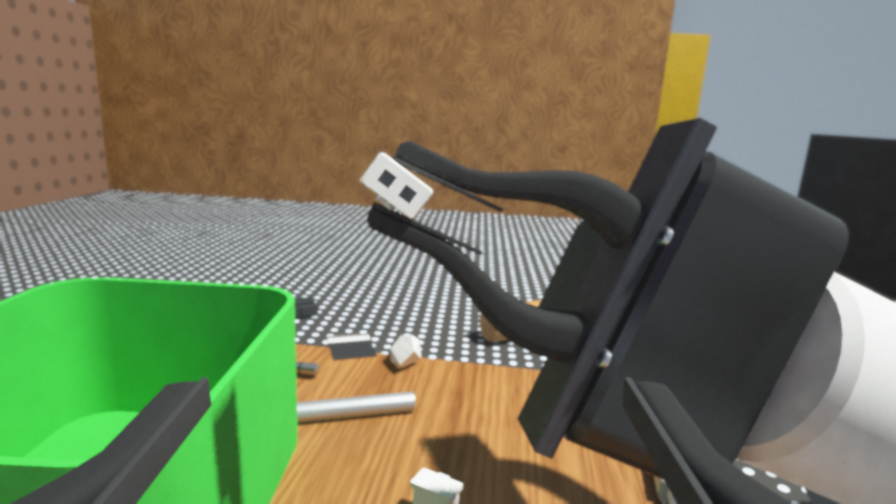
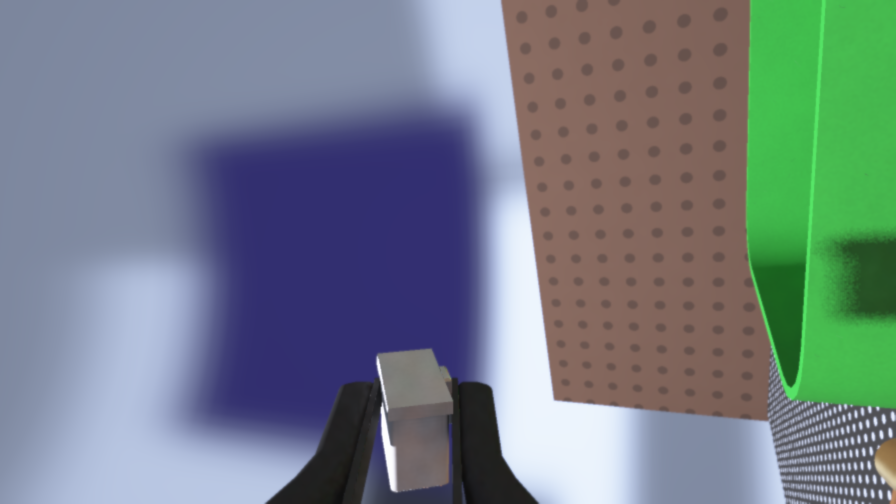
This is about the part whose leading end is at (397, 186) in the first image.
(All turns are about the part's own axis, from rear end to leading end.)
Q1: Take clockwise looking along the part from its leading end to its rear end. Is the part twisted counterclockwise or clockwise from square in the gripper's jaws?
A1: Clockwise

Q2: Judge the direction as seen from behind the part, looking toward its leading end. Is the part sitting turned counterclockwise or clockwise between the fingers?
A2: Counterclockwise
